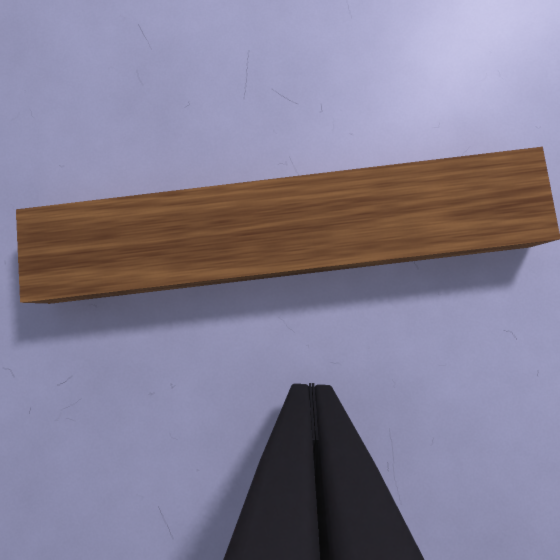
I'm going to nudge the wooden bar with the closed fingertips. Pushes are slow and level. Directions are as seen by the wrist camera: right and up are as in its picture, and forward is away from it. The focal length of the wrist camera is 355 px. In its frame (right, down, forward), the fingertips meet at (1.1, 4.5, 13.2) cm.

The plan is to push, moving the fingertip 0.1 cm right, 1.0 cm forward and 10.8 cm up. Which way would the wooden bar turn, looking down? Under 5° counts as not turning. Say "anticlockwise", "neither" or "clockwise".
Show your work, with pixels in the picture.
The push goes from (310, 401) to (311, 124).
In the picture, it goes mostly up.
The center of mass is at (283, 229).
The push's line passes right of the center of mass.
Pushing up, right of the center of mass, turns it counterclockwise.
Answer: anticlockwise

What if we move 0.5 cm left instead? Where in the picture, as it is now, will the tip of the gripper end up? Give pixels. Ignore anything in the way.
(295, 401)

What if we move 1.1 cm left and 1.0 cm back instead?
(281, 410)

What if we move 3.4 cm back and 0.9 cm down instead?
(320, 476)

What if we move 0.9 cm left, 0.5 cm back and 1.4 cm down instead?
(285, 444)
